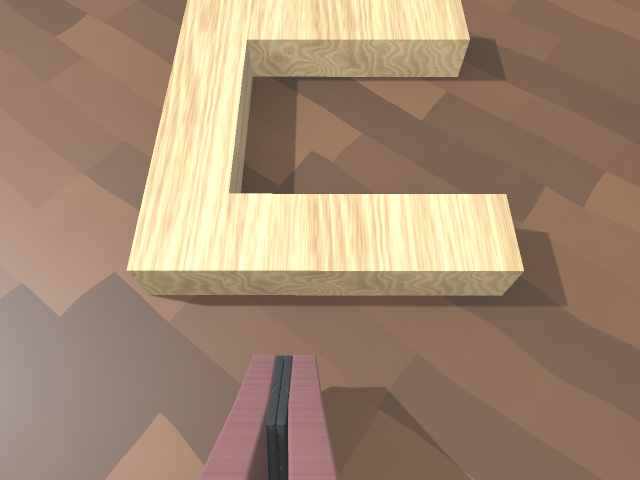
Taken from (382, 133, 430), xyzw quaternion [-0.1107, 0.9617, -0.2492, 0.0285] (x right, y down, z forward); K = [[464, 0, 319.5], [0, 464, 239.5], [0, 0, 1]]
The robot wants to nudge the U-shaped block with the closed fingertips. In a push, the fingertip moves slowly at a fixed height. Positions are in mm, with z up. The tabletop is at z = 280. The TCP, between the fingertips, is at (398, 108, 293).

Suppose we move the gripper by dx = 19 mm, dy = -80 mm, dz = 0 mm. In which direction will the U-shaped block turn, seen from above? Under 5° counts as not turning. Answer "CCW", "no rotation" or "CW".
no rotation
